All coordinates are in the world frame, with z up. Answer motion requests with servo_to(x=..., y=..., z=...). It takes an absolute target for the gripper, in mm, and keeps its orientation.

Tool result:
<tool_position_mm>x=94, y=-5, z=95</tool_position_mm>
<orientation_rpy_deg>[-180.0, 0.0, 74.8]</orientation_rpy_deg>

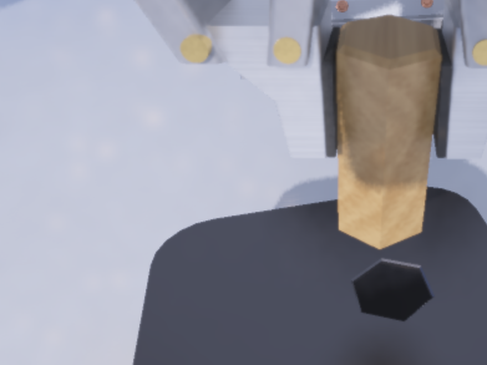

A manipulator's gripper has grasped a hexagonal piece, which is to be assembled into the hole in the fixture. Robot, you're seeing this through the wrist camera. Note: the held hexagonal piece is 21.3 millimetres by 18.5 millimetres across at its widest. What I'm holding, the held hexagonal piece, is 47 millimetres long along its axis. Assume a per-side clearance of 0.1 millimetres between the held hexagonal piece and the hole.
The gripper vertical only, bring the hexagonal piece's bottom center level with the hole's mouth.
servo_to(x=94, y=-5, z=69)
